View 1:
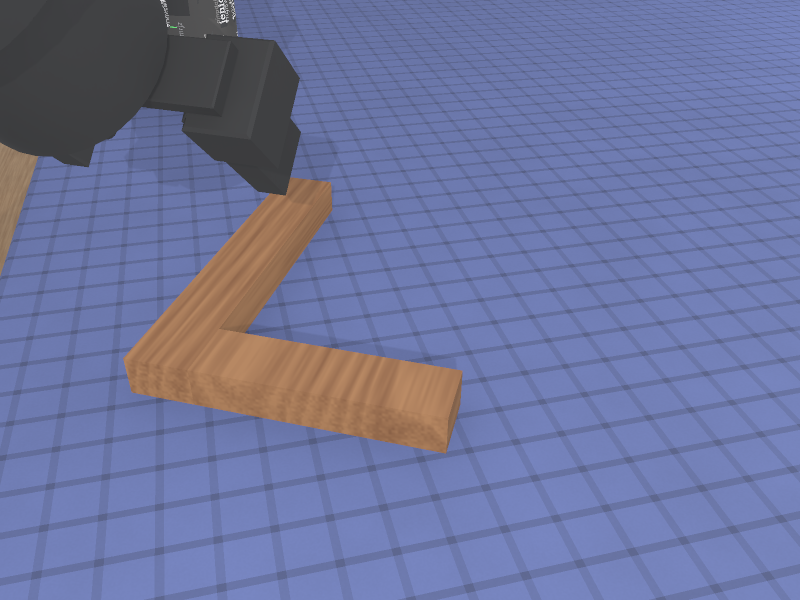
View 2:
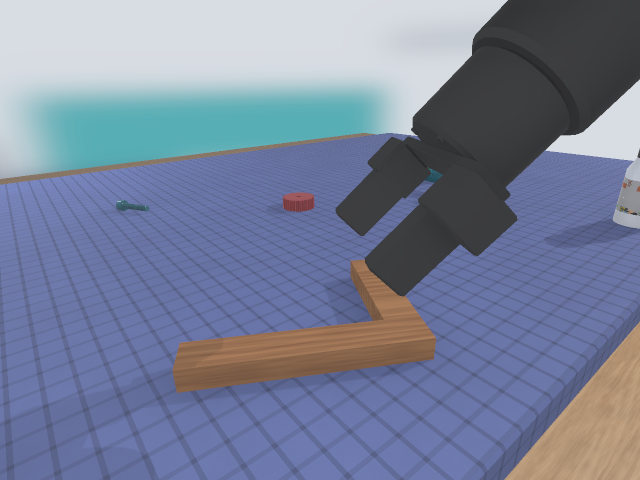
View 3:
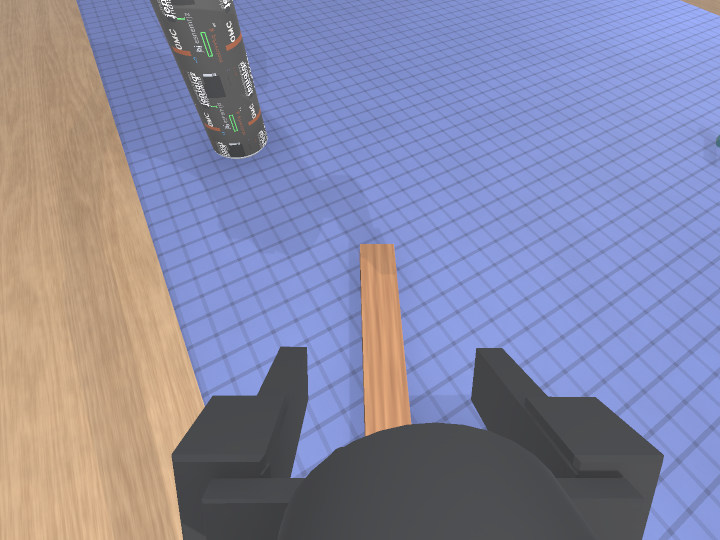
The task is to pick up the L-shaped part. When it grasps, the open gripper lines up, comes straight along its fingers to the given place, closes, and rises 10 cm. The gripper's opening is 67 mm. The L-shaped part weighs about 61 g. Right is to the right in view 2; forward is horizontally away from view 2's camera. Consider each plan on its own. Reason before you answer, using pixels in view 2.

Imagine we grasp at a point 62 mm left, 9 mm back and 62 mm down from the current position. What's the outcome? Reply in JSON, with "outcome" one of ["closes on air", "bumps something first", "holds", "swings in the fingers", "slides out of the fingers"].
Open fingertips: (258, 318) and (258, 390)
Their height above the table: 16 mm
Way in: clear.
The fingers overlap it by 13 mm from their tips.
Width at the pads: 25 mm
Once gripped, the pads press on it head-on.
Weight: about 61 g
Center of mass: (339, 326)
The pads can hold that.
Answer: {"outcome": "holds"}

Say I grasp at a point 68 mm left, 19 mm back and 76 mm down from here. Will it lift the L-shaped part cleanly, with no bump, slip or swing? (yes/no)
Open fingertips: (248, 345) and (245, 426)
Their height above the table: 2 mm
Way in: a finger hits the table at (267, 337).
Answer: no

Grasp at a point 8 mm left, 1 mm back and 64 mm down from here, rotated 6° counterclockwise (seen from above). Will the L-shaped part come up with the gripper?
Open fingertips: (332, 314) and (364, 380)
Their height above the table: 13 mm
Way in: clear.
The fingers overlap it by 15 mm from their tips.
Width at the pads: 26 mm
Once gripped, the pads press on it about 5° from head-on.
Weight: about 61 g
Center of mass: (339, 326)
The pads can hold that.
Answer: Yes.
